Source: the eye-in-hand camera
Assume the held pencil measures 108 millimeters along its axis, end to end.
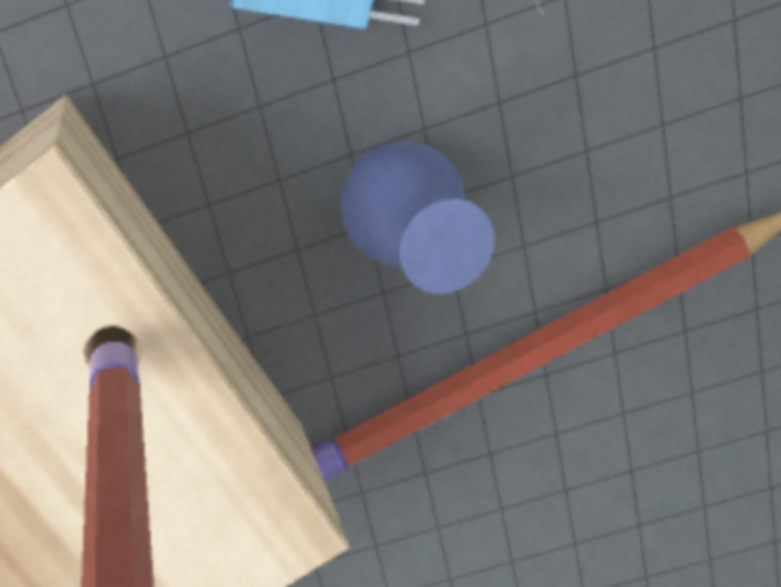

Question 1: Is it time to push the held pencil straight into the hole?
Yes. It's lined up and straight, so slide it straight in.
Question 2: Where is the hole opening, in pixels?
x=112, y=352
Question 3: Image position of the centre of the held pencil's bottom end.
x=114, y=363
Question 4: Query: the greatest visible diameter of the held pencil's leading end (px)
36 px
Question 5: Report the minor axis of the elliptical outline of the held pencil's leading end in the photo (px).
34 px
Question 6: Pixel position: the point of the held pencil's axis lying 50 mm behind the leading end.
x=116, y=512
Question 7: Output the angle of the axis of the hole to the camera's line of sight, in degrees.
18.8 deg
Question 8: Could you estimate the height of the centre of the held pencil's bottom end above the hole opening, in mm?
6 mm
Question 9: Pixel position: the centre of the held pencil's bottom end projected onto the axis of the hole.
x=112, y=365
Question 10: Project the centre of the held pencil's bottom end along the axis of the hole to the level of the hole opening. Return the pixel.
x=113, y=351
